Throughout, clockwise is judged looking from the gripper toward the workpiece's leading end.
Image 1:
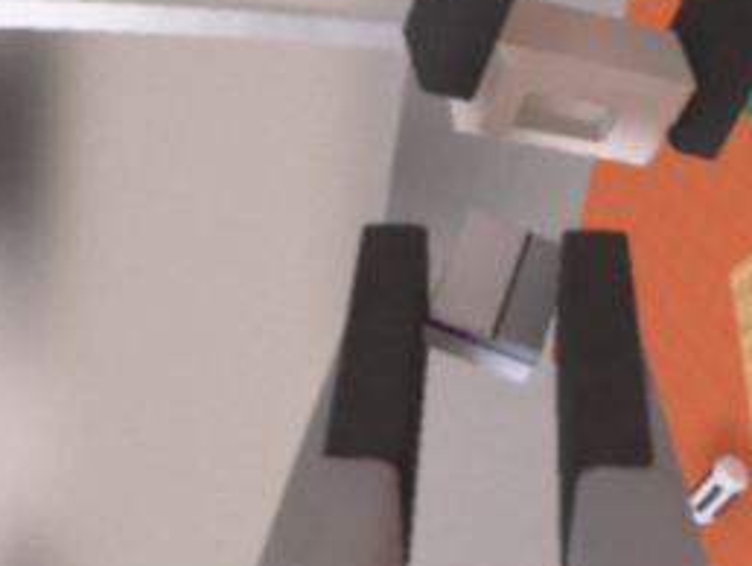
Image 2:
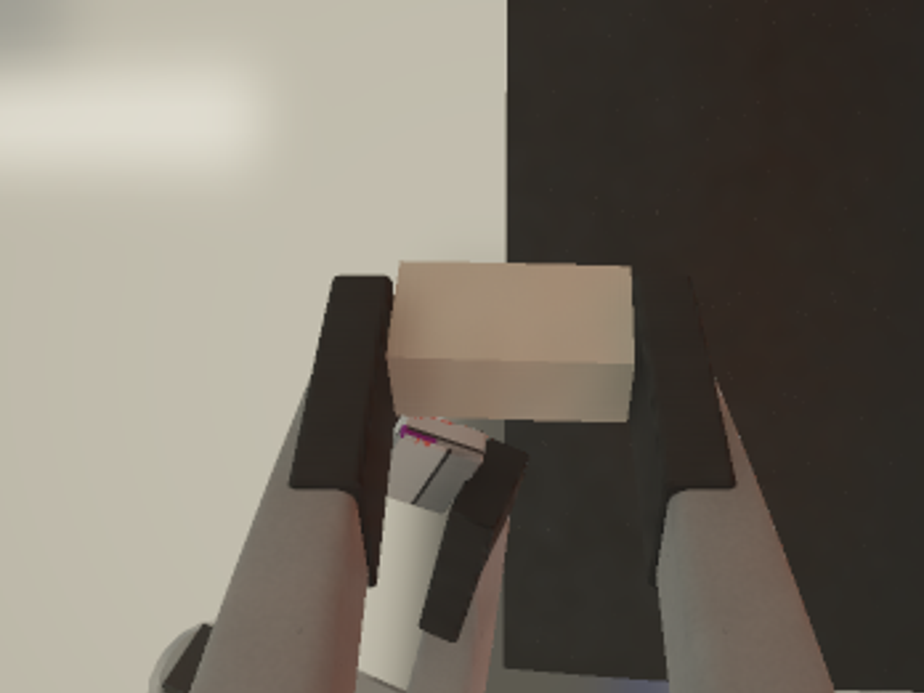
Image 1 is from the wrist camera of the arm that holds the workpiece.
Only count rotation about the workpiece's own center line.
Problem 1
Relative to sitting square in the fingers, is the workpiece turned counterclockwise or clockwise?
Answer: Clockwise
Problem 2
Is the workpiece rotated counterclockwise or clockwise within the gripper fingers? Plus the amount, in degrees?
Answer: Clockwise, 15°
